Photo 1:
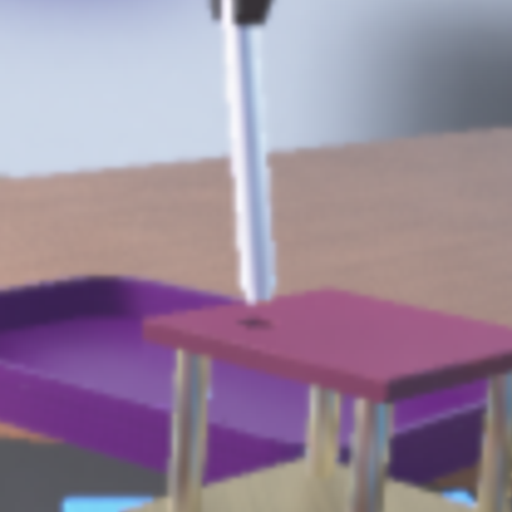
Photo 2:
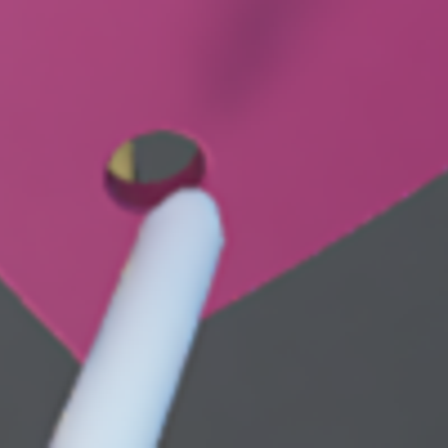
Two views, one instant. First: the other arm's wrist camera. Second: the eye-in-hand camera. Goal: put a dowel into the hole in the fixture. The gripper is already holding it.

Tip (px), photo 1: (259,302)
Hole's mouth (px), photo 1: (258,323)
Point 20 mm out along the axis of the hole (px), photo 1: (268,187)
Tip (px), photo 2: (191,208)
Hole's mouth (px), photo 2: (158,173)
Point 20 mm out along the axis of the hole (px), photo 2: (212,380)
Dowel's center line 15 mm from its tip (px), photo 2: (131,372)
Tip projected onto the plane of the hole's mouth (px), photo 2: (182,177)
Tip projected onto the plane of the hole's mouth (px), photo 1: (258,325)

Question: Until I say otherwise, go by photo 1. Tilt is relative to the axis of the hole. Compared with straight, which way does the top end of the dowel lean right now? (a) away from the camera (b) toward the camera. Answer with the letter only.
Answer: a

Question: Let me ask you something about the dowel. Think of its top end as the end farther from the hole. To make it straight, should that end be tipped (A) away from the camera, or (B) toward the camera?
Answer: B

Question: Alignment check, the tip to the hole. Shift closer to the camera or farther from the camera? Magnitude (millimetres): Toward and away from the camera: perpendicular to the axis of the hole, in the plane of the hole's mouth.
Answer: Farther, 1.6 mm

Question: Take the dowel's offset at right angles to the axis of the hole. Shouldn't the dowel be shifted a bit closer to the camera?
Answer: No

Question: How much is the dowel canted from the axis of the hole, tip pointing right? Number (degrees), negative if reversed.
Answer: 8

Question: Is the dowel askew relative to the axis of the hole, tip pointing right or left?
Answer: Right
